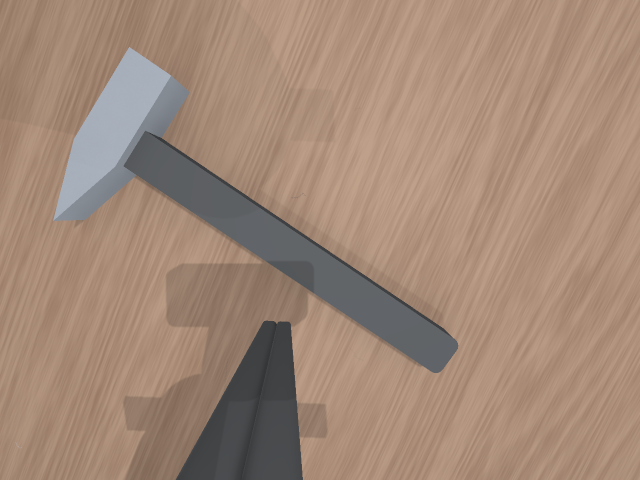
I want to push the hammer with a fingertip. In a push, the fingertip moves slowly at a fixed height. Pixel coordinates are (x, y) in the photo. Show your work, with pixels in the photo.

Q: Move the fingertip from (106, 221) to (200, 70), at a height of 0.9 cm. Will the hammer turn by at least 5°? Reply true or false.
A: Center of mass: (146, 148)
Looking along the push, its line passes 0.1 cm right of the center of mass.
The fingertip meets that side 74° from head-on, so it slides along it, and the force ends up right of the center of mass.
That turns it counterclockwise.
Answer: true
